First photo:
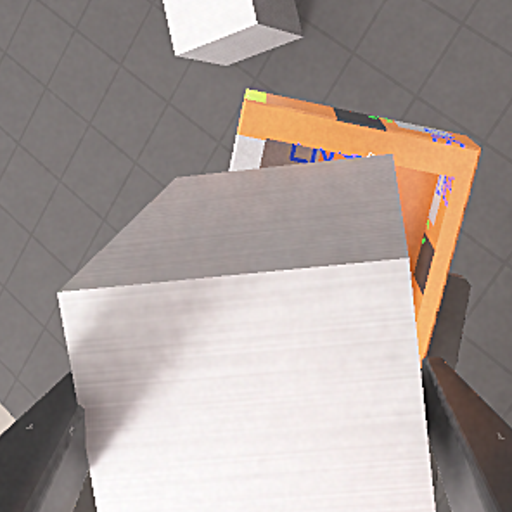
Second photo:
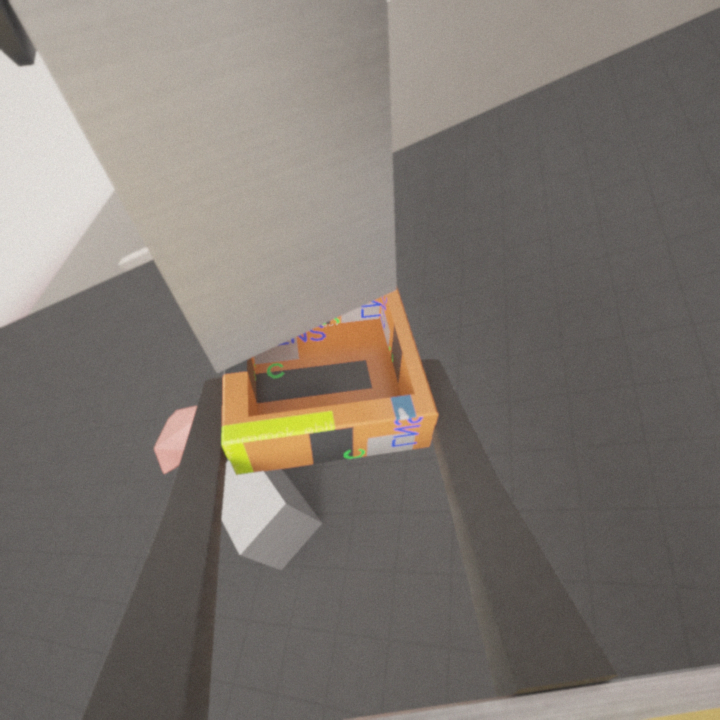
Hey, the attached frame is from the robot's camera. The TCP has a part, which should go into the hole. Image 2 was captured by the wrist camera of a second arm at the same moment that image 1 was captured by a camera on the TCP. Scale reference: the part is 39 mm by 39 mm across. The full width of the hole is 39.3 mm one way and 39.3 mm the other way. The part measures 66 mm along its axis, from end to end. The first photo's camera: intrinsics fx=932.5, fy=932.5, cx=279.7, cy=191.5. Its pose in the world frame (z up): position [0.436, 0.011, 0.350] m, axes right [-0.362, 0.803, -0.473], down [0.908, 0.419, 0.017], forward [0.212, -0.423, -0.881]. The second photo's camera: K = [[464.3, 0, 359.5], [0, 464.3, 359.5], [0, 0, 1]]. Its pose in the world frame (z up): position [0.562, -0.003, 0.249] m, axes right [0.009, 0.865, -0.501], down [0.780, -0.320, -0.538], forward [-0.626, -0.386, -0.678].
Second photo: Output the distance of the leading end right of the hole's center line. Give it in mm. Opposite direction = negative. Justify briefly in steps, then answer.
Leading end at (273, 273), hole at (323, 342)
Gap along the axis ≈ 23.7 mm
Pushed straight in, it lands at (285, 344)
Its miss has a component of 37.6 px left
Scale that way ≈ 3.88 px/mm
Offset = 37.6 / 3.88 = 9.7 mm
Final answer: -9.7

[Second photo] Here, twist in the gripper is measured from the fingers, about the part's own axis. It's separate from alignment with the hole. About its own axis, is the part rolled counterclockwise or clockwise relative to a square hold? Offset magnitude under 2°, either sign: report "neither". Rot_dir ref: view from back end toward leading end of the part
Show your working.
Across its leading end, its midline runs from (187, 309) to (351, 240)
Square in the fingers, that would run from (185, 300) to (356, 247)
So it's rolled about 9° counterclockwise
Final answer: Counterclockwise

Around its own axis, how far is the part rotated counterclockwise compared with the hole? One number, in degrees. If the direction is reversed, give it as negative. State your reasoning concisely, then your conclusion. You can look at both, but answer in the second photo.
Across its leading end, its midline runs from (187, 309) to (351, 240)
Matched to the hole, that would run from (184, 289) to (361, 257)
So it's rolled about 20° counterclockwise
Final answer: 20

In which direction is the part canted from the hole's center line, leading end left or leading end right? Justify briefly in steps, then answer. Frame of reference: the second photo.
Leading end at (273, 273)
30 mm back along its center line: (232, 138)
If it were straight, that would be at (249, 136)
The difference has a component of 17.7 px left
At about 6.05 px/mm, that's 17.7 / 6.05 = 2.9 mm
Its back end leans asin(2.9 / 30) = 6° that way, so its leading end points right
Final answer: Right
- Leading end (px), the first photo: (296, 270)
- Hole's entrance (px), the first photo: (338, 248)
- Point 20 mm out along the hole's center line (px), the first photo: (345, 279)
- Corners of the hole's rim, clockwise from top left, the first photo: (265, 138), (454, 177), (407, 353), (227, 317)
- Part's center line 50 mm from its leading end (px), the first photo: (267, 382)
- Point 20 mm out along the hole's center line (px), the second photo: (318, 284)
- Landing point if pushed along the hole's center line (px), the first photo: (294, 234)
